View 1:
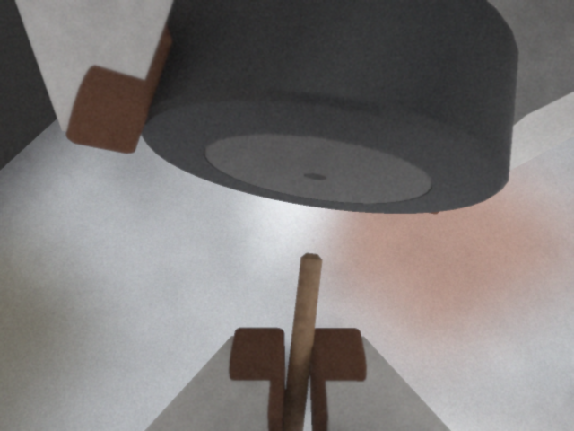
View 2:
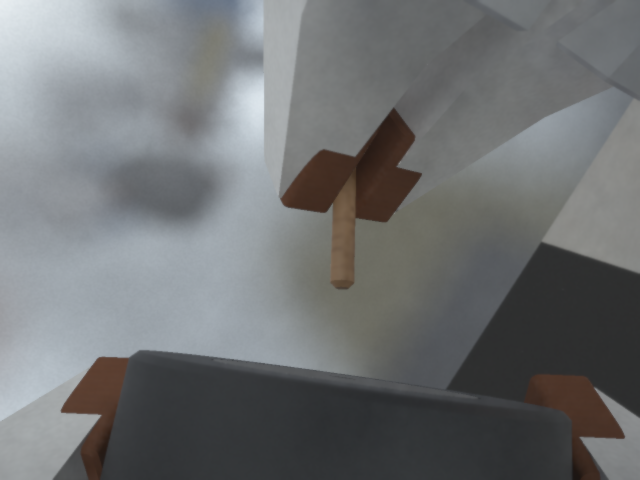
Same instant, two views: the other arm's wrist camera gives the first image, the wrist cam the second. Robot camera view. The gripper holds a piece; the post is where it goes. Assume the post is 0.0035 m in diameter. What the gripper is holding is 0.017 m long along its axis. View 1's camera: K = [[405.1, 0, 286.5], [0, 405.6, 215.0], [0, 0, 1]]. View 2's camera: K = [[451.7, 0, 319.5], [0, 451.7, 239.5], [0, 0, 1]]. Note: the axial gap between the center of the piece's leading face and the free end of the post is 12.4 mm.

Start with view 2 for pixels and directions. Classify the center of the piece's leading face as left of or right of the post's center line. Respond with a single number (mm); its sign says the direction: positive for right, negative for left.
0
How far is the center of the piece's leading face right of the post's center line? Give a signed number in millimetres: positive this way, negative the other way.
0
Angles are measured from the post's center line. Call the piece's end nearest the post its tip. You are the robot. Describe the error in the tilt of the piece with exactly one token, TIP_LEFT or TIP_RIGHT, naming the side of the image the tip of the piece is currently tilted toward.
TIP_RIGHT
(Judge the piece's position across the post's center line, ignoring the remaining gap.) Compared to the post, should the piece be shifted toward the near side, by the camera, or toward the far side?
Toward the near side, 1 mm.
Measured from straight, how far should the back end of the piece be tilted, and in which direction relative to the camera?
3.7°, toward the camera
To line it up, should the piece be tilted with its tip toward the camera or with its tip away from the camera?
Tilt it 3.7° with its tip away from the camera.
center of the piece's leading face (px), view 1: (315, 176)
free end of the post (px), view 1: (312, 253)
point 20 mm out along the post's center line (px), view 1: (326, 130)
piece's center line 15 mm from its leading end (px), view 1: (328, 90)
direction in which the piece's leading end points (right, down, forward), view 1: [-0.16, 0.98, -0.15]
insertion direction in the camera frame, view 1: [-0.12, 0.99, -0.04]
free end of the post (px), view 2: (342, 288)
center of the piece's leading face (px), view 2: (342, 377)
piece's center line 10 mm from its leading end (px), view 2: (333, 455)
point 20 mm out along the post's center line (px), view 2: (338, 437)
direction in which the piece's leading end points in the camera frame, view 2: [0.14, -0.96, 0.26]
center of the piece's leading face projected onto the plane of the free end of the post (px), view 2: (344, 289)
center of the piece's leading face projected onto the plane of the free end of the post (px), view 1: (306, 252)
